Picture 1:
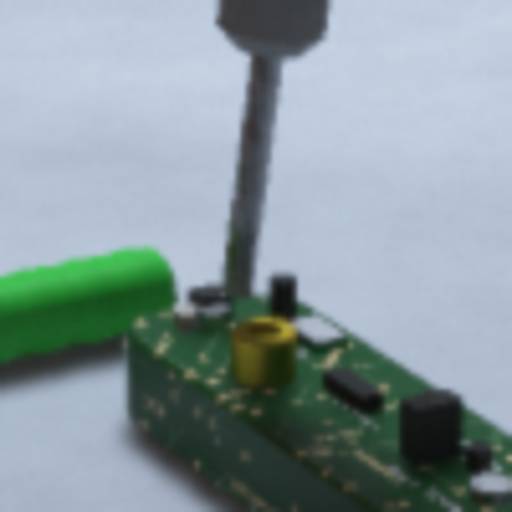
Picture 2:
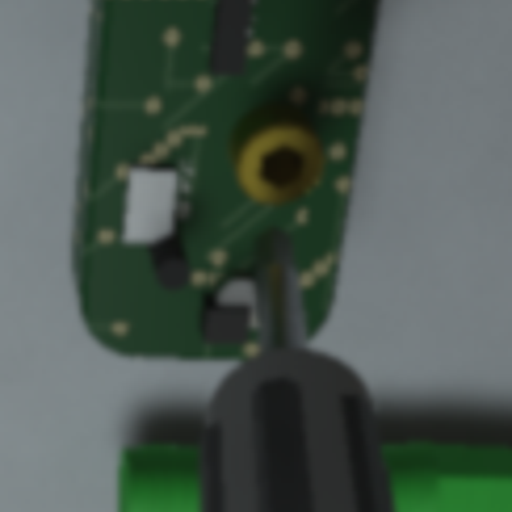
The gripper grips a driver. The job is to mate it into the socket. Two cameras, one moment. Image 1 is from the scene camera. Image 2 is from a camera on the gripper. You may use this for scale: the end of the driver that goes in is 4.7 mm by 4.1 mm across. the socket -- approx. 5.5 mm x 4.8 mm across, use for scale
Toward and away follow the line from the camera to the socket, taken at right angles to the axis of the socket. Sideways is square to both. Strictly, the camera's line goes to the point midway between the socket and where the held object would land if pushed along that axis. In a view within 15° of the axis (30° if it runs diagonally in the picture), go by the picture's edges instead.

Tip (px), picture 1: [236, 295]
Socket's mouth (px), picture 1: [264, 329]
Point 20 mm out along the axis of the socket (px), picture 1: [266, 194]
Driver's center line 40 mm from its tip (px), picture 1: [271, 22]
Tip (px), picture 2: [273, 244]
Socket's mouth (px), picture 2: [281, 166]
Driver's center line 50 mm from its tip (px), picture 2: [295, 482]
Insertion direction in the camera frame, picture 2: [0.02, -0.54, 0.84]
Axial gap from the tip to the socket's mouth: 2 mm
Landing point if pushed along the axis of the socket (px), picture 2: [269, 235]
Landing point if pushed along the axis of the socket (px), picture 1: [236, 309]

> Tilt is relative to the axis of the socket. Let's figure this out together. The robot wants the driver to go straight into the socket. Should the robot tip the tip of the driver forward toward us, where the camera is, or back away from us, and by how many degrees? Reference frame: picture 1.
Back away from us, 4 degrees.

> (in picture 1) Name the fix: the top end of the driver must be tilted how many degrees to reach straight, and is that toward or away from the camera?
4 degrees toward the camera

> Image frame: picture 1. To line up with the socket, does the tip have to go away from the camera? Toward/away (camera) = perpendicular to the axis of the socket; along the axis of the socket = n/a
No

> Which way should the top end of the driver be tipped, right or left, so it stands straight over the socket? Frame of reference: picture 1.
It should be tipped left.

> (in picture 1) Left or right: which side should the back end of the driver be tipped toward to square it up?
Left

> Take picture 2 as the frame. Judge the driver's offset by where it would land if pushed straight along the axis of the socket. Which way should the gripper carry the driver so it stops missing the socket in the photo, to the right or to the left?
It should carry it to the right.

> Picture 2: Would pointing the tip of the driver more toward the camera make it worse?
No

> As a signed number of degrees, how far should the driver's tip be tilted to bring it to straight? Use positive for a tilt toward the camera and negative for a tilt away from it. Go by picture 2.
+4°

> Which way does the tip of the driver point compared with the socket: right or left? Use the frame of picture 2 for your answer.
Right

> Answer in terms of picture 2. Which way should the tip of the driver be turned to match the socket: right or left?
Left

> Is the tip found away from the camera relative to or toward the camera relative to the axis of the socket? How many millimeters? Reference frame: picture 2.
Away, 7 mm

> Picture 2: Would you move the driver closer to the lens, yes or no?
Yes
